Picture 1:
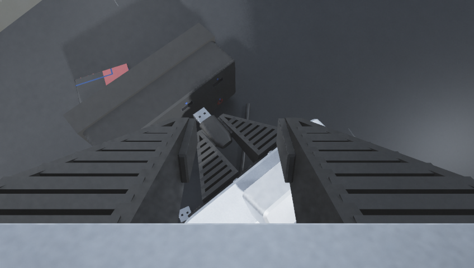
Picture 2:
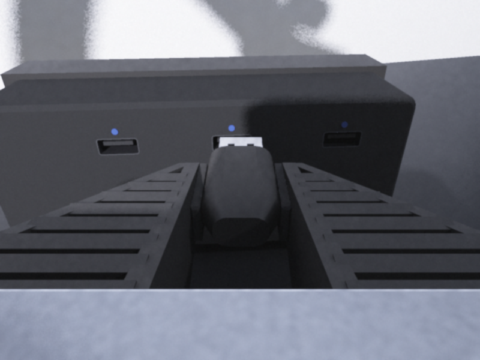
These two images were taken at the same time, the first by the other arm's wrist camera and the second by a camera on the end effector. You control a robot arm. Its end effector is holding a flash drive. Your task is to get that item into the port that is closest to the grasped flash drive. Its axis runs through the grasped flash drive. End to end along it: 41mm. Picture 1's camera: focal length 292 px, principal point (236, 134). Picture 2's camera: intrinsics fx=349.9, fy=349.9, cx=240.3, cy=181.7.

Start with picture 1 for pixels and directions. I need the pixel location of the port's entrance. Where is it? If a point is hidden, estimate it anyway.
(187, 106)

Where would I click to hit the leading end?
(198, 111)

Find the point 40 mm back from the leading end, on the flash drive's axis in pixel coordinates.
(226, 144)

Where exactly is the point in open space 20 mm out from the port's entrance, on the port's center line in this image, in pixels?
(201, 120)

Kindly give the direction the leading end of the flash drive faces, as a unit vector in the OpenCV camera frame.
[-0.63, -0.70, 0.33]

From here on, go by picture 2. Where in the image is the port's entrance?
(231, 143)

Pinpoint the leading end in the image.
(240, 144)

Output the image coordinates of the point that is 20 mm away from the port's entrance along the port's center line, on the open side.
(234, 172)

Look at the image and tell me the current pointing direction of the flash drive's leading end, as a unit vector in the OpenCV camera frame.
[0.00, -0.51, 0.86]

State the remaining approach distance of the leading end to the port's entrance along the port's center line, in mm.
15.2 mm

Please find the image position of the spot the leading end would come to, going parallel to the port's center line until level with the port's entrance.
(237, 124)

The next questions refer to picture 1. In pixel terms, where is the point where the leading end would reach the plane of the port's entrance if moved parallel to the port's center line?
(187, 101)

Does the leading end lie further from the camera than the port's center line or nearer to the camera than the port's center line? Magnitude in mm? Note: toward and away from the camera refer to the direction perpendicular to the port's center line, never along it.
nearer, 5.9 mm

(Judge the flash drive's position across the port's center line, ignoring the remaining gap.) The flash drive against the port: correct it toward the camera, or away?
away

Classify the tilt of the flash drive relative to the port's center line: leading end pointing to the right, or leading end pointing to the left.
right

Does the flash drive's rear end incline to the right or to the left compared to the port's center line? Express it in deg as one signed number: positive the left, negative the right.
+3

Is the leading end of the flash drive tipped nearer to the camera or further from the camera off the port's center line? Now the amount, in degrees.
further, 2°

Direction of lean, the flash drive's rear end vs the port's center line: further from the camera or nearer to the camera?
nearer

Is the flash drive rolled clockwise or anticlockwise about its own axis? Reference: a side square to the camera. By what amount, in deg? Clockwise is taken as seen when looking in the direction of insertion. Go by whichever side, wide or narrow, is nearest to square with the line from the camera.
Can't tell exactly from this view: somewhere between 22° clockwise and 13° anticlockwise. I'd look again from closer, or from another side.

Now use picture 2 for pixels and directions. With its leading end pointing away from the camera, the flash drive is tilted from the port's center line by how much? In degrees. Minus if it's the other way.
+1

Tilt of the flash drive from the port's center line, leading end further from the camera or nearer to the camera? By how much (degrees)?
further, 1°
